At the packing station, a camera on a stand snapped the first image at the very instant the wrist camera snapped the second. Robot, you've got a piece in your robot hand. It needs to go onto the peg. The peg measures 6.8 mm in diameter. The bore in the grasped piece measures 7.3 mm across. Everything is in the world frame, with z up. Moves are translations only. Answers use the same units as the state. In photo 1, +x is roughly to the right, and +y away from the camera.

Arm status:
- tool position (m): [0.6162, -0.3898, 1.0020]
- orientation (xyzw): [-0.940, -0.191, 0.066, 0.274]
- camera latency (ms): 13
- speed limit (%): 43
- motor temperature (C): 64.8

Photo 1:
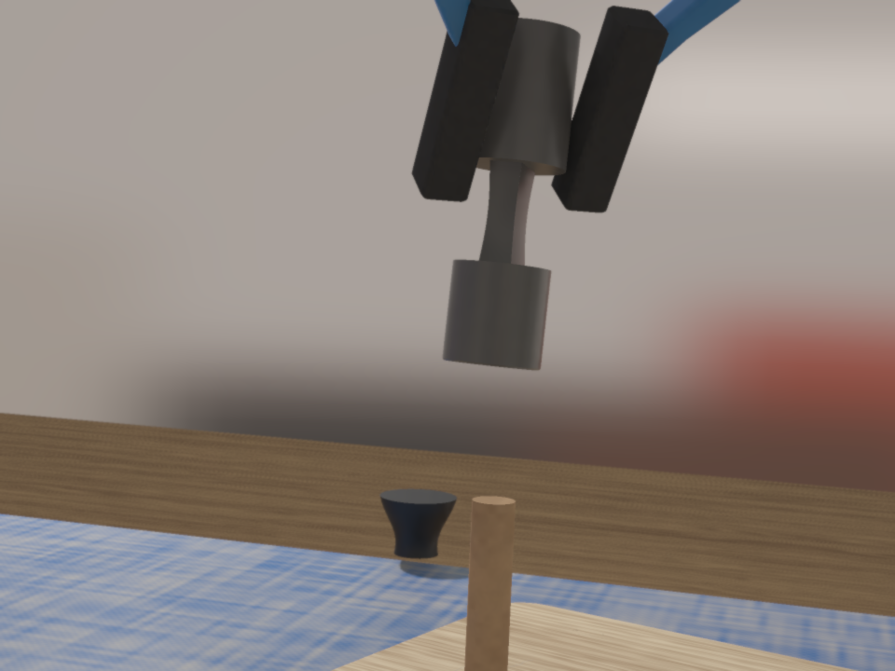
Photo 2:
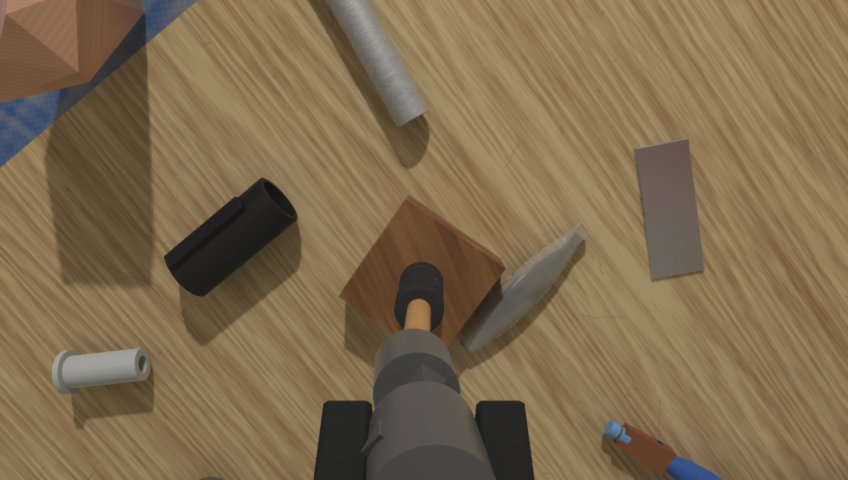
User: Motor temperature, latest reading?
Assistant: 64.8 C

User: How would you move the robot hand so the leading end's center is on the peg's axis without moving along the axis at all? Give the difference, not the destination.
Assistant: [0.0015, -0.0040, 0.0000]
